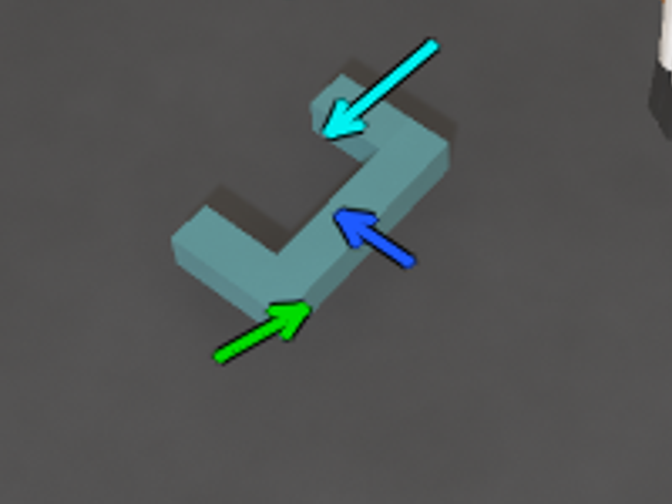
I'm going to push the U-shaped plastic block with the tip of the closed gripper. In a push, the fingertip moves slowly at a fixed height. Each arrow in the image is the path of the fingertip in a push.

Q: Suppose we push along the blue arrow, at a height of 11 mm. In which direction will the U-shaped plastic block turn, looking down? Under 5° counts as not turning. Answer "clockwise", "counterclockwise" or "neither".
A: neither
